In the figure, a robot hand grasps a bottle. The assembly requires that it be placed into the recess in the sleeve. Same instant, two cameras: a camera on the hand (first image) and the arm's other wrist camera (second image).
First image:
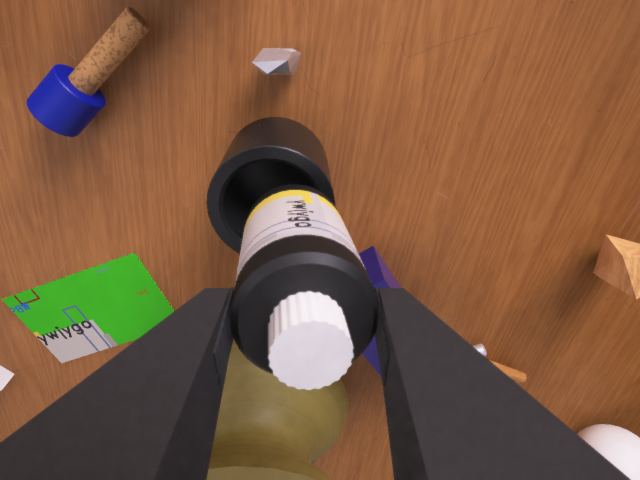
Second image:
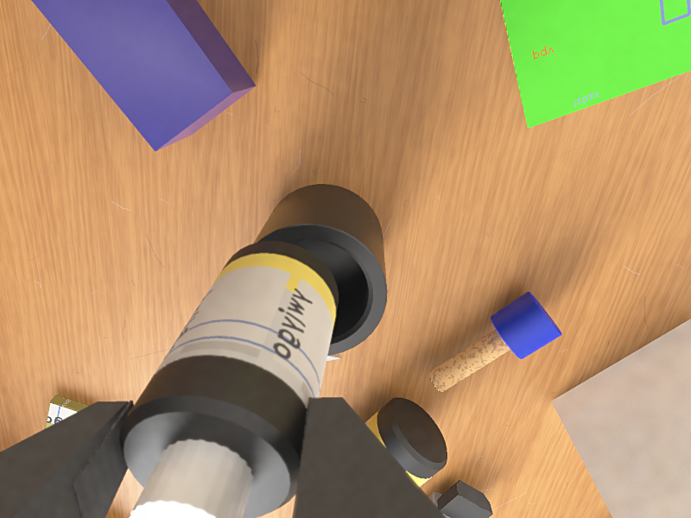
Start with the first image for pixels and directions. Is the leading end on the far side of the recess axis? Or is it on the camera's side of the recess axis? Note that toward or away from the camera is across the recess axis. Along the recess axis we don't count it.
Far side
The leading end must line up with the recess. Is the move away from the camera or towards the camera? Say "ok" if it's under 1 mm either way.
Towards
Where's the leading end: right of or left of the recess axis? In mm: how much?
Right, 9.2 mm
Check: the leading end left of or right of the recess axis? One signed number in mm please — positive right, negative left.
9.2
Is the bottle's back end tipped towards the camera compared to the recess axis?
Yes
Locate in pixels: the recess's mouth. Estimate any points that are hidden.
x=271, y=208
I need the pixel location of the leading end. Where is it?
x=293, y=229
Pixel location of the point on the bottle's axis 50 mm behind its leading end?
x=303, y=296
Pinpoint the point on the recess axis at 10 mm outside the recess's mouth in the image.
x=270, y=220
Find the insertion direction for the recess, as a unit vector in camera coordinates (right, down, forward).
[-0.05, -0.48, 0.87]
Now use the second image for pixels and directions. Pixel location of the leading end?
x=280, y=289
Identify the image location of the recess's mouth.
x=311, y=295
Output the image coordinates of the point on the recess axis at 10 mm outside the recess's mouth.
x=308, y=310
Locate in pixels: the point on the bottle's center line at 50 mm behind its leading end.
x=229, y=416
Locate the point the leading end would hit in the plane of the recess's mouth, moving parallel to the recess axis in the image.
x=284, y=279
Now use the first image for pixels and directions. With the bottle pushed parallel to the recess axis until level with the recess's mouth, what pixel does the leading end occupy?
x=293, y=221
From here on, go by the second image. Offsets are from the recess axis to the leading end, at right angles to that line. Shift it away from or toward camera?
Away
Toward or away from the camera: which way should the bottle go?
Away from the camera
